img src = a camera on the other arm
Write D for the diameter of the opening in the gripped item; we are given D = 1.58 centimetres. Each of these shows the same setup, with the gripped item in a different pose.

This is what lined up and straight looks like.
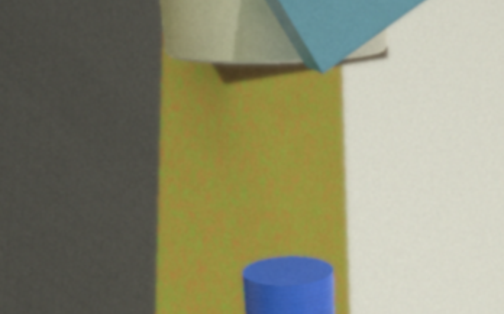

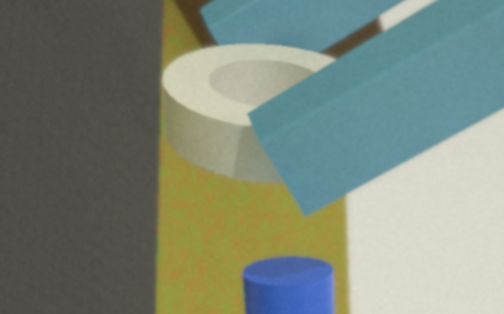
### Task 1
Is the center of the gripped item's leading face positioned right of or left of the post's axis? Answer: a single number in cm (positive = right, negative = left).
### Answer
-0.19
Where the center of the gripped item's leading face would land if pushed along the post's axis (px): x=273, y=257

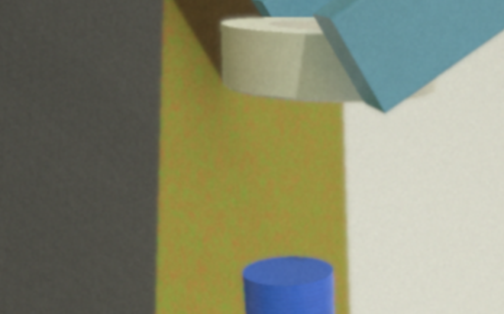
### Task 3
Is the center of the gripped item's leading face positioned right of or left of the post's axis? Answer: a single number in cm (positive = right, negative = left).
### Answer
0.65
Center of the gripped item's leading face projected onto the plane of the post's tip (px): x=334, y=264

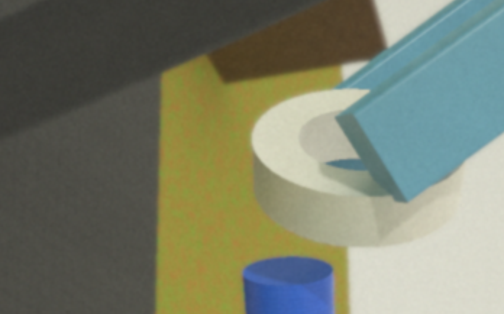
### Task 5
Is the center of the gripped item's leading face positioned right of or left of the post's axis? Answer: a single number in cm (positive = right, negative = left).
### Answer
0.98
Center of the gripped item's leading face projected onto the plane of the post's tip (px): x=358, y=270

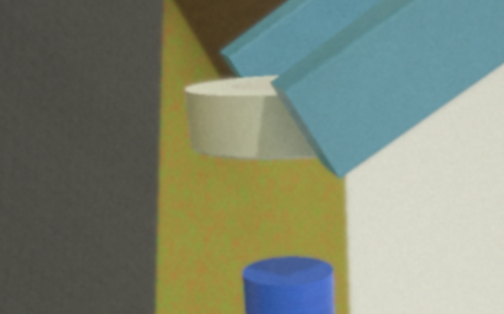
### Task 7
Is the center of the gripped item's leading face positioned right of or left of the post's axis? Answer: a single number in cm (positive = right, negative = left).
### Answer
0.18
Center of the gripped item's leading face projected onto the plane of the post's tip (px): x=300, y=264

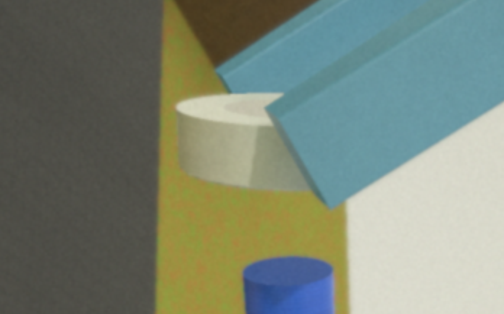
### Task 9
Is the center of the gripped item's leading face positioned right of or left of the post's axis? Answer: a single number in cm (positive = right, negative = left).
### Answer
0.04
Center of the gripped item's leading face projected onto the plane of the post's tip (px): x=290, y=274

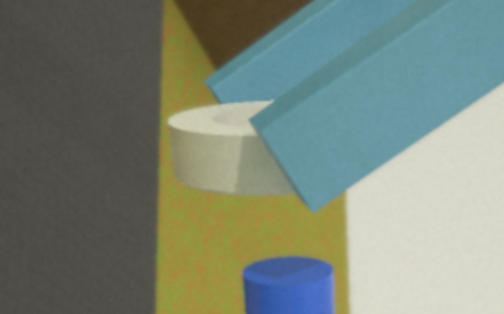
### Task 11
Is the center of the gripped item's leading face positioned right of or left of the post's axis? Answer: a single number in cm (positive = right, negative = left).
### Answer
-0.13
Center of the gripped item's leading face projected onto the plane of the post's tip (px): x=278, y=257
